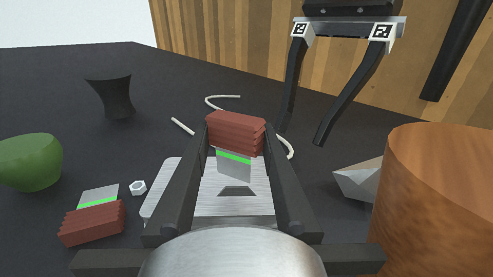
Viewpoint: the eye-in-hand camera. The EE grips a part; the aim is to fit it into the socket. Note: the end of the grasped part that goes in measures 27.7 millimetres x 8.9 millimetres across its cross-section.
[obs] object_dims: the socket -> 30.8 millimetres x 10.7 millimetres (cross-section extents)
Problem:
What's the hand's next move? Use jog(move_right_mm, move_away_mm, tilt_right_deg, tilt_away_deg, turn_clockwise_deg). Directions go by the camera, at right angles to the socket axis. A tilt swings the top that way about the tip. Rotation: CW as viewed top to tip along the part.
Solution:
jog(0.0, -0.2, 1, -2, -30)
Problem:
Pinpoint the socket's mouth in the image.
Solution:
(236, 191)
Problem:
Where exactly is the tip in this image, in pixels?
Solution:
(236, 174)
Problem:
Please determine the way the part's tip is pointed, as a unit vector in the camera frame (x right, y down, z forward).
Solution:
[0.00, 0.87, 0.49]
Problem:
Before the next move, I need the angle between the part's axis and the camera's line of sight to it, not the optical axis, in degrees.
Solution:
51°
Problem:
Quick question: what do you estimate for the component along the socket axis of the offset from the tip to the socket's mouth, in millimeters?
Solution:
16.6 mm
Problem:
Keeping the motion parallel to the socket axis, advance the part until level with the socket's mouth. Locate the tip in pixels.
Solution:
(236, 190)
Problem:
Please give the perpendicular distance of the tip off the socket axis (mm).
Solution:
0.2 mm
